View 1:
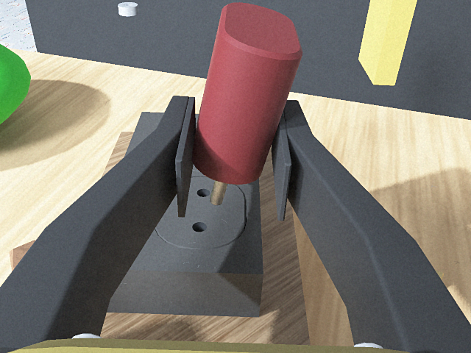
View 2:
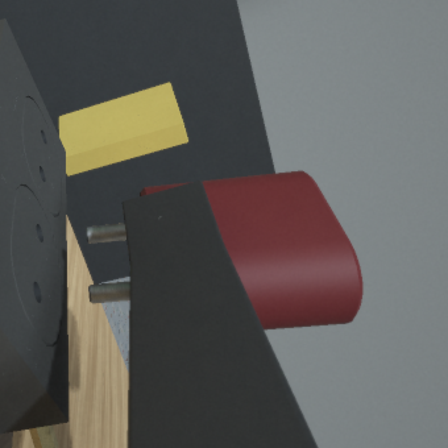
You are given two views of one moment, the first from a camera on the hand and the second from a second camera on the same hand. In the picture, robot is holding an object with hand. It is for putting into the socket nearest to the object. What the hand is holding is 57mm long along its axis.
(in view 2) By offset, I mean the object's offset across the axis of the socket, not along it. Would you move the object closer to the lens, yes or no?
Yes
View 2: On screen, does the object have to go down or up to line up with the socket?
Up
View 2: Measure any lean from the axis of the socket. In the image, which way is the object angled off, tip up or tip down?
Tip up
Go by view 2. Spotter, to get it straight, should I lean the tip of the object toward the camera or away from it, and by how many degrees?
Away from the camera, 9°
